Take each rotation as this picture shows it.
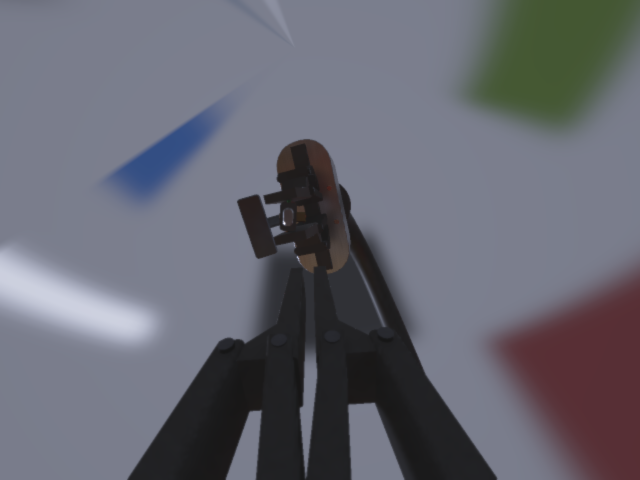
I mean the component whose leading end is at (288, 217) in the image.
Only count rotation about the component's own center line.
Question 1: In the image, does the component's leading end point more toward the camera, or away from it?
toward

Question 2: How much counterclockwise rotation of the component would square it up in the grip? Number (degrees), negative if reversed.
15.4

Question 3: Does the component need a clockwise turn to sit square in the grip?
no
